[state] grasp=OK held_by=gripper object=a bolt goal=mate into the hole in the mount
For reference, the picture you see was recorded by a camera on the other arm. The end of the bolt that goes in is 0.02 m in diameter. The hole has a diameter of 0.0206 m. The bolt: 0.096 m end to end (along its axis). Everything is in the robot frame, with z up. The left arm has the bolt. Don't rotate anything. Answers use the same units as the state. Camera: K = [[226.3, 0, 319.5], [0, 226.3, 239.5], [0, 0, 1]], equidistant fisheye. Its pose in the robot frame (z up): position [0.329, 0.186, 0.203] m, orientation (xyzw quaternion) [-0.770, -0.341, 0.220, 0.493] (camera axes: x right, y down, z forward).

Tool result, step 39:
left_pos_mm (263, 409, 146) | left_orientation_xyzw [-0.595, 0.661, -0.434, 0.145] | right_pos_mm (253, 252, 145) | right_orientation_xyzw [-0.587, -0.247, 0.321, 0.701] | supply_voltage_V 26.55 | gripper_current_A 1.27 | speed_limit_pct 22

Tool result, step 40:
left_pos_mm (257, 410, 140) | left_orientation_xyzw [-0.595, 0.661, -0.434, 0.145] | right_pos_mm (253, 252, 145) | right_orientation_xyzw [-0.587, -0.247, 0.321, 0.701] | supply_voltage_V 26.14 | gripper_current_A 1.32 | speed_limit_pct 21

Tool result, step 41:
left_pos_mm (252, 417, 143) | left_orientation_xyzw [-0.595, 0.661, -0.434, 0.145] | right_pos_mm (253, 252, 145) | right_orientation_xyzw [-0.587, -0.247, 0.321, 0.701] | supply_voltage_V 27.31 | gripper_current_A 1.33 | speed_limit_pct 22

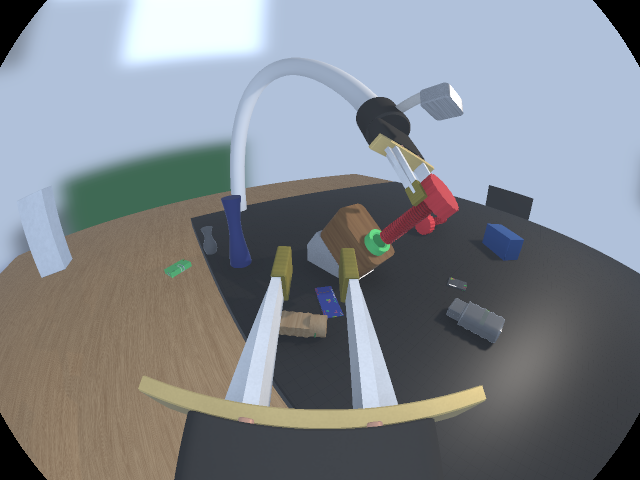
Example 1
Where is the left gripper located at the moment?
(252, 417, 143)
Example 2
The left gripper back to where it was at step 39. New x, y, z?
(263, 409, 146)
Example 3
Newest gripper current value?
1.33 A
